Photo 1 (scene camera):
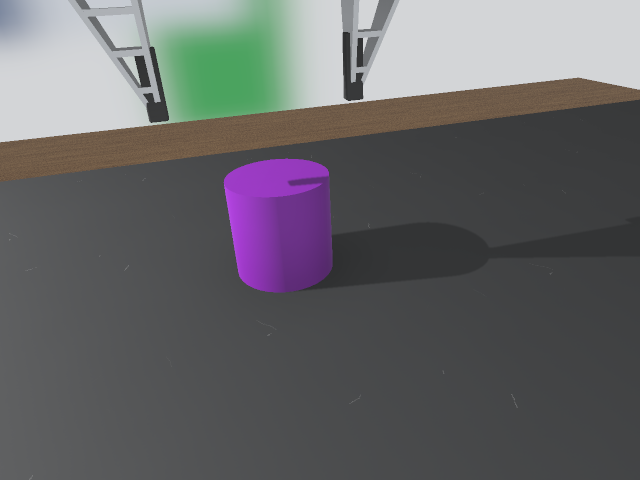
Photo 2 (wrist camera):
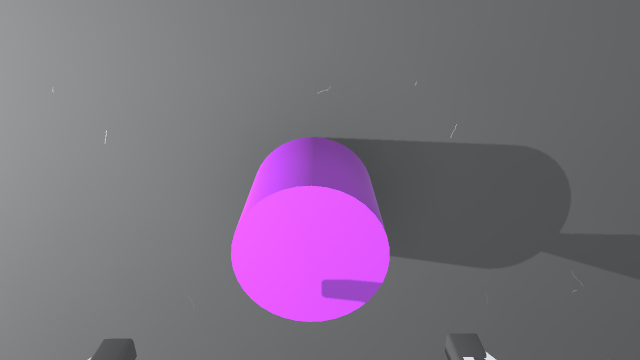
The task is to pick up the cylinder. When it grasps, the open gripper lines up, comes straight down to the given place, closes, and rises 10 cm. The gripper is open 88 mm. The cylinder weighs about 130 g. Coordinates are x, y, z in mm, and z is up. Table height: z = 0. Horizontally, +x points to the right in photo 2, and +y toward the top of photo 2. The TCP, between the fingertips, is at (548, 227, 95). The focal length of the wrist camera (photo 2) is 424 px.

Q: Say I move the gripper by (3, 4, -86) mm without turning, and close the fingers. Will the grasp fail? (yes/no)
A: no
